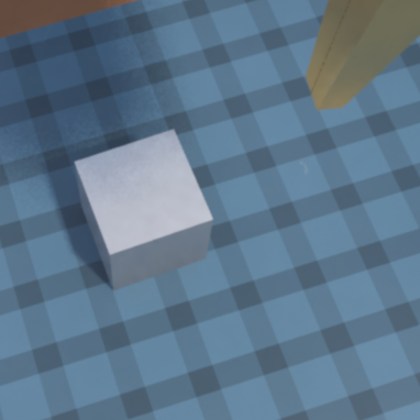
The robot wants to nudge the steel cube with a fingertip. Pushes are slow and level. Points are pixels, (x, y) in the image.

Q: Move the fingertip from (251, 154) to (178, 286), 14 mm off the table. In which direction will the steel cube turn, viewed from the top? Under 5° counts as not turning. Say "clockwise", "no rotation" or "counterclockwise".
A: clockwise
